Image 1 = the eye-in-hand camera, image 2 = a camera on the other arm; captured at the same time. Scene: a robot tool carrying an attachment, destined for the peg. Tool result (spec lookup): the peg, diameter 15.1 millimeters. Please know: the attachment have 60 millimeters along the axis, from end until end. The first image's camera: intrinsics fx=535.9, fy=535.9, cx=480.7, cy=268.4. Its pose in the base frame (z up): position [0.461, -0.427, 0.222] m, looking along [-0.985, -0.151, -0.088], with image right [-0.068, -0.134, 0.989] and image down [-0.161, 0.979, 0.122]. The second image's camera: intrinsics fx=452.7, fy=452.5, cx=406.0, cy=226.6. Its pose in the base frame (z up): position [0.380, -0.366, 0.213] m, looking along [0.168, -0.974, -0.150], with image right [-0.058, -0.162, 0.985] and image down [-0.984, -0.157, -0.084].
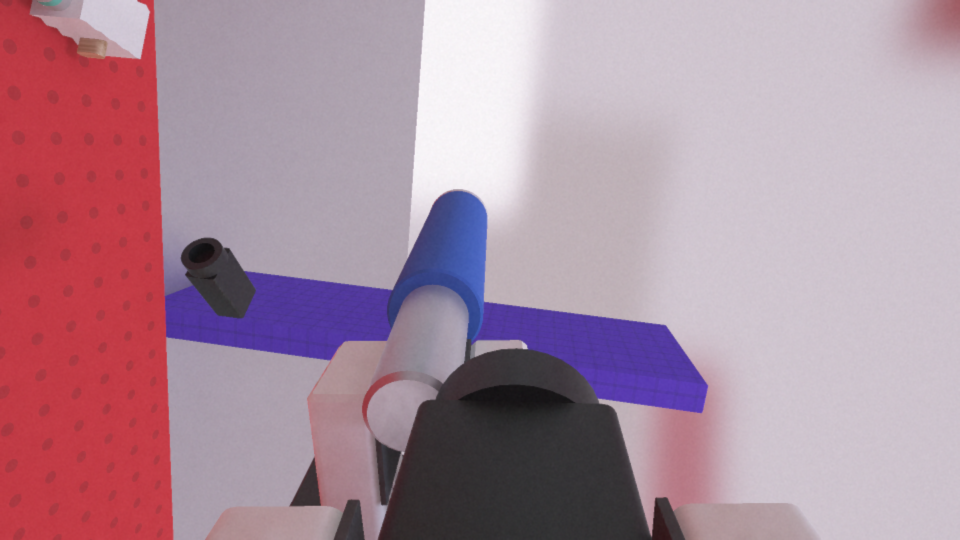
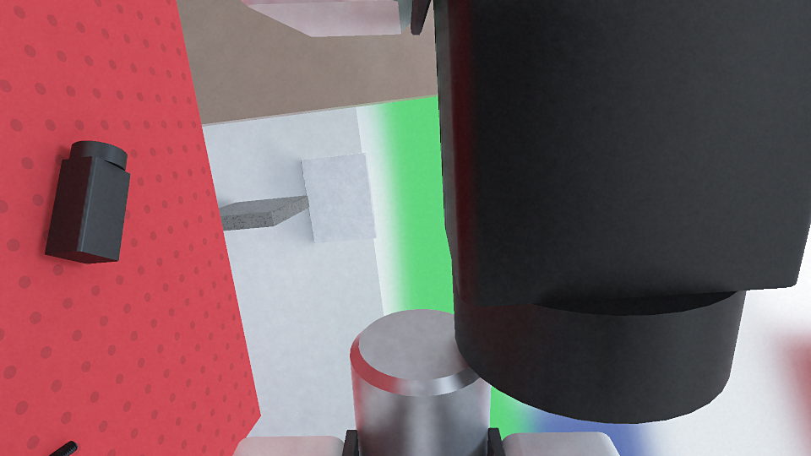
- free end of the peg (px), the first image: (409, 416)
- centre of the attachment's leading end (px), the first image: (516, 422)
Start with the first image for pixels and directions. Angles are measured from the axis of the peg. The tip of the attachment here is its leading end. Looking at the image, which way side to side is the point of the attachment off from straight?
Right
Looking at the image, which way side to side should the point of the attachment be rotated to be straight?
Left
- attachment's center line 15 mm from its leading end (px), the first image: (515, 494)
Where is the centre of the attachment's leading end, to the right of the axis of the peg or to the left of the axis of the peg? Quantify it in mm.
16.5 mm right
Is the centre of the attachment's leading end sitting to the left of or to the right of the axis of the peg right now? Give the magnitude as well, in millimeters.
16.5 mm right
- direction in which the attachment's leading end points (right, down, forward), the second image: [0.08, 0.94, 0.34]
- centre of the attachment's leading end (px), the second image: (579, 333)
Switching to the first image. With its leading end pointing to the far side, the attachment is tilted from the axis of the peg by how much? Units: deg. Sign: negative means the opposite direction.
-0.5
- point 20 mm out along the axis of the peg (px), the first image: (384, 516)
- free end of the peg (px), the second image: (420, 340)
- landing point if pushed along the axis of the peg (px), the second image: (578, 339)
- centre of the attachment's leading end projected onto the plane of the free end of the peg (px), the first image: (516, 419)
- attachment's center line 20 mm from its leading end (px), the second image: (590, 141)
